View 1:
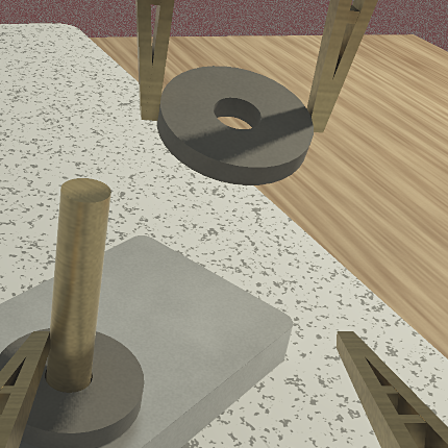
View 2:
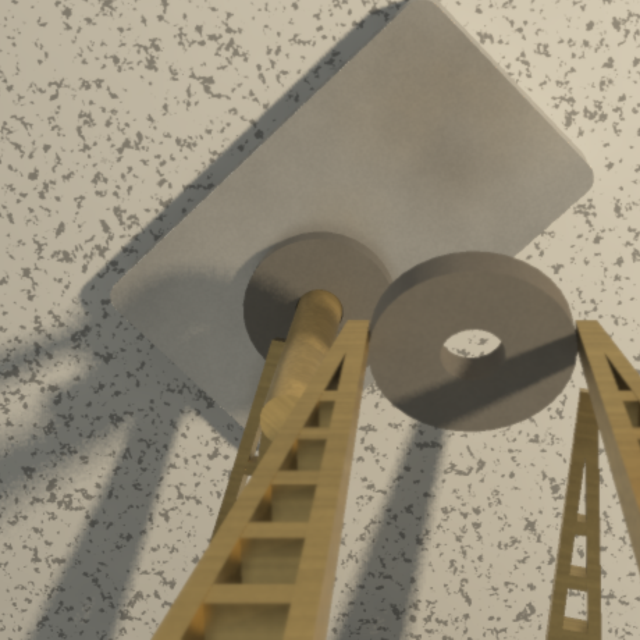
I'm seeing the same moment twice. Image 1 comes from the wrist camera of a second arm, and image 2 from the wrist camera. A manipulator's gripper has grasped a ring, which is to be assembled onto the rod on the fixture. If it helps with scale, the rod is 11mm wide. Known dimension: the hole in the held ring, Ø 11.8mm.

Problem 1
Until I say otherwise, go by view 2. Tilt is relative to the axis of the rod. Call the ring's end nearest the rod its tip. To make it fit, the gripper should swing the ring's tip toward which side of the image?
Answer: Right
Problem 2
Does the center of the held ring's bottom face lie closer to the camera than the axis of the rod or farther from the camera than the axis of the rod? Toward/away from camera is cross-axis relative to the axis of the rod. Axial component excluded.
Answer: closer
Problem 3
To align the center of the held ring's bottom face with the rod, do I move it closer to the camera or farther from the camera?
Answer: farther
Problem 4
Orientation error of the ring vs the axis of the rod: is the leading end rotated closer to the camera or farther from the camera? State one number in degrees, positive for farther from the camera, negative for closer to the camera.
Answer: -16
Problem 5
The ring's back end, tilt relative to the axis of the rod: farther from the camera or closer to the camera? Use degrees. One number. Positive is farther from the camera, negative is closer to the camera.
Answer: 16
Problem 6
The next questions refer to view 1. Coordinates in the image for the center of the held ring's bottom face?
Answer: [231, 132]
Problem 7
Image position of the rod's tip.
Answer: [86, 190]
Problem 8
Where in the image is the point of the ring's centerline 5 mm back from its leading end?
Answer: [236, 116]
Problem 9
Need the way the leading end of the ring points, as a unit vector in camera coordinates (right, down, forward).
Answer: [-0.17, 0.72, 0.67]
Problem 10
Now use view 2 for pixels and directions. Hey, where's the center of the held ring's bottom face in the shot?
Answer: [471, 333]
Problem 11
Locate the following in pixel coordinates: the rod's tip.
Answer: [288, 420]
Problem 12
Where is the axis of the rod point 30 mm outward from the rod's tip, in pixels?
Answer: [261, 512]
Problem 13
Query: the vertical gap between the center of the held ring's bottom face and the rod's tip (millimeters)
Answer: 6.6 mm
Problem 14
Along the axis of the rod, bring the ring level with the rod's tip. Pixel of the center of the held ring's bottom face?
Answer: [470, 318]
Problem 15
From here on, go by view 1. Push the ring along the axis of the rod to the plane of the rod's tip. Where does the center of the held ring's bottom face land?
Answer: [227, 156]
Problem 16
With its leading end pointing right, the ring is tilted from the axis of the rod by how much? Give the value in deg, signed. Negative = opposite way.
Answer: -4
